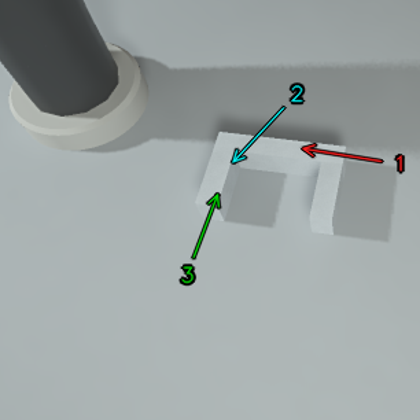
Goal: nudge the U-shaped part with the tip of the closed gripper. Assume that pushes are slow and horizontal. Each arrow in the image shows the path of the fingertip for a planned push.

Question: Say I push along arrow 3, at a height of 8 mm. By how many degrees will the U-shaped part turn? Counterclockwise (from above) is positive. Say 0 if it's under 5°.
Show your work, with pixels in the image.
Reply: The push goes from [193, 257] to [217, 194].
In the image, it goes mostly up.
The center of mass is at [277, 173].
The push's line passes left of the center of mass.
Pushing up, left of the center of mass, turns it clockwise.
Answer: -17
